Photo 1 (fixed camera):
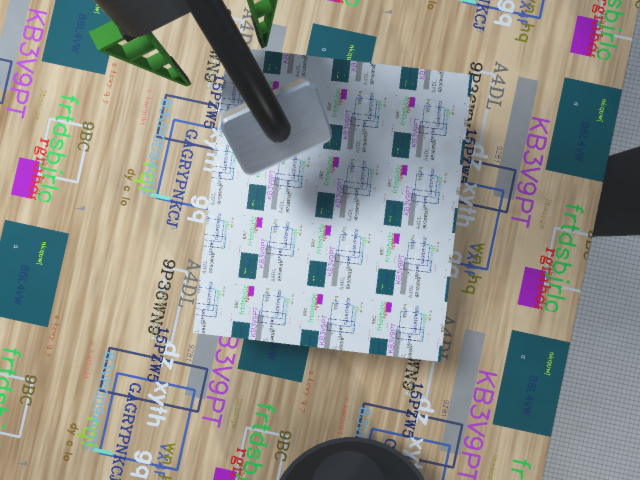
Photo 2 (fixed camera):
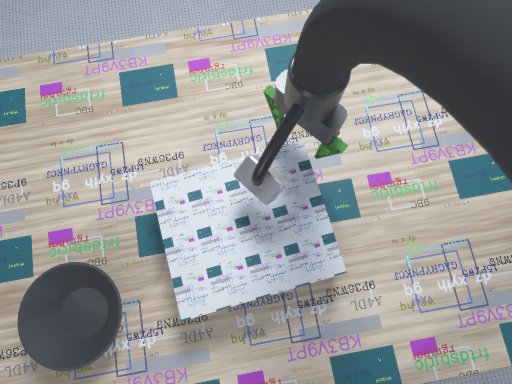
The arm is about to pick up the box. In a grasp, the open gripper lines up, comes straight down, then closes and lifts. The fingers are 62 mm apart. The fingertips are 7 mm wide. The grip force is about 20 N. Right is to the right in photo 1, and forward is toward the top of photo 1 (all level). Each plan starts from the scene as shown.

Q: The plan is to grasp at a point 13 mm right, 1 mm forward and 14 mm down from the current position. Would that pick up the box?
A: No

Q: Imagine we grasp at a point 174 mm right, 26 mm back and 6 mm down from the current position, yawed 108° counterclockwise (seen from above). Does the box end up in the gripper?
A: No

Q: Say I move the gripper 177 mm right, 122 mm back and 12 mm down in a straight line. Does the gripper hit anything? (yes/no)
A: yes

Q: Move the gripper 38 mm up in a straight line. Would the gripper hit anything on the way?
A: No

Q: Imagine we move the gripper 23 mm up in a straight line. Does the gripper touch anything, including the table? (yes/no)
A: no
